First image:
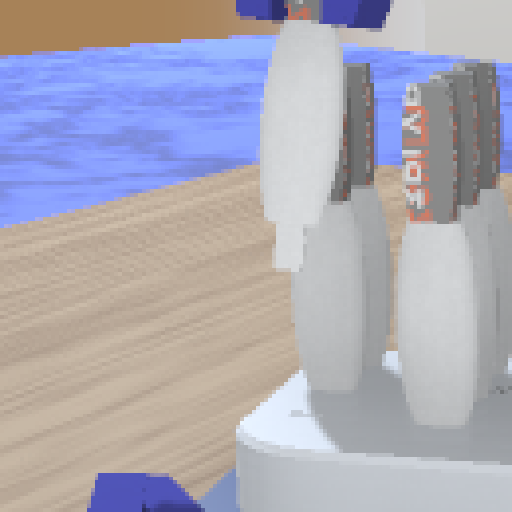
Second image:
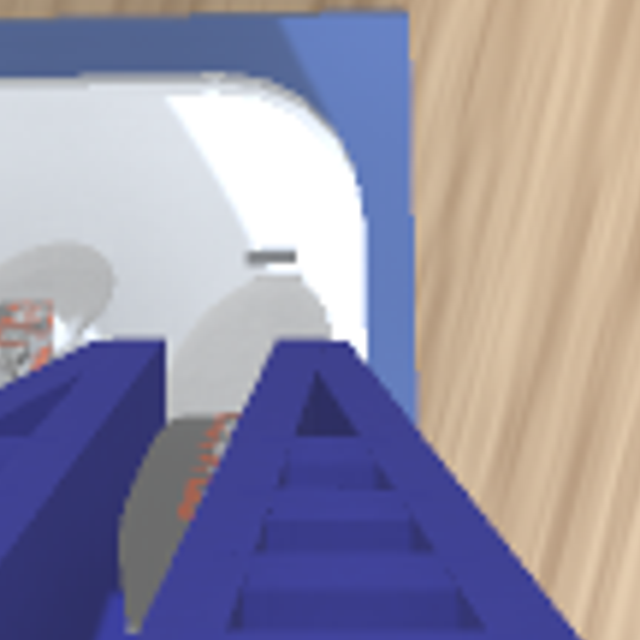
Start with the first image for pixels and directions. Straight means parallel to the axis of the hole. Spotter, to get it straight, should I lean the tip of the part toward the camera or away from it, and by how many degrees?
Away from the camera, 5°
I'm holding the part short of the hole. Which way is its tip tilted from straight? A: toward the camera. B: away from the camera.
A
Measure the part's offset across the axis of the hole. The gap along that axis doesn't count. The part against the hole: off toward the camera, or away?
toward the camera
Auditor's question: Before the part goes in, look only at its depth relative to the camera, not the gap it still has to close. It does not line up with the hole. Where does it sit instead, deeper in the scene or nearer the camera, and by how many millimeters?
Nearer the camera, 1 mm
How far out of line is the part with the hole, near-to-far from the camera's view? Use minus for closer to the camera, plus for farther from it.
-1 mm
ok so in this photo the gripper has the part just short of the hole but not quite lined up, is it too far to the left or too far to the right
too far to the left
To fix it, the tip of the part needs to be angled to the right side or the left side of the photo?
It needs to be angled to the right side.
